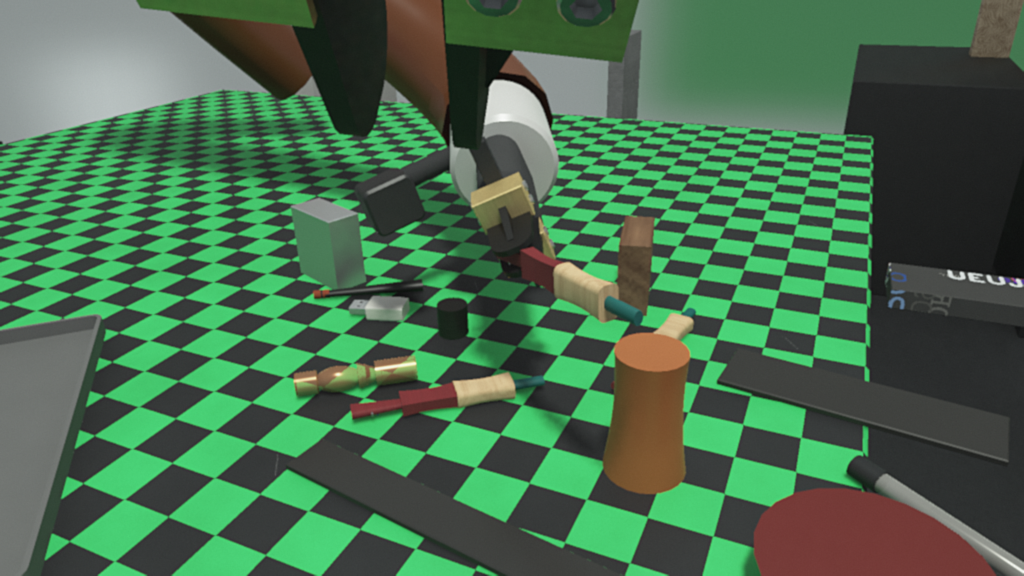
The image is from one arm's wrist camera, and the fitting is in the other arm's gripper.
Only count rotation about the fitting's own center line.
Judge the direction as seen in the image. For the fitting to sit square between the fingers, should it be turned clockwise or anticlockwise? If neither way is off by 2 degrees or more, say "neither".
anticlockwise
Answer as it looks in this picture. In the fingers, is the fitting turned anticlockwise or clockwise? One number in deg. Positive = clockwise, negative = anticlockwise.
+22
